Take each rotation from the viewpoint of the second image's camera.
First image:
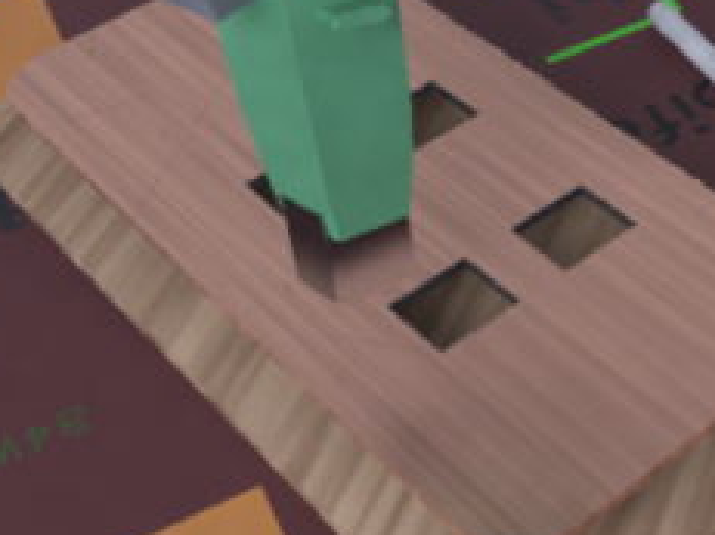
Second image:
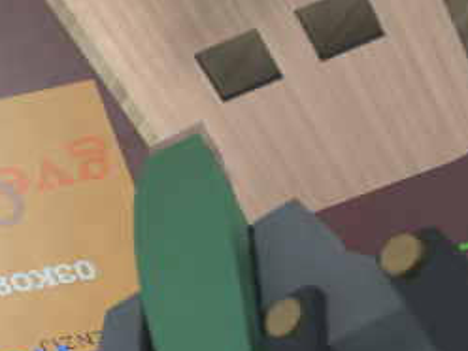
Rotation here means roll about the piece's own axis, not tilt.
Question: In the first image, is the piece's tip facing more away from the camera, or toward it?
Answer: away
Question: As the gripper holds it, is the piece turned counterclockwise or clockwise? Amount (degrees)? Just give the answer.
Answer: clockwise, 13°
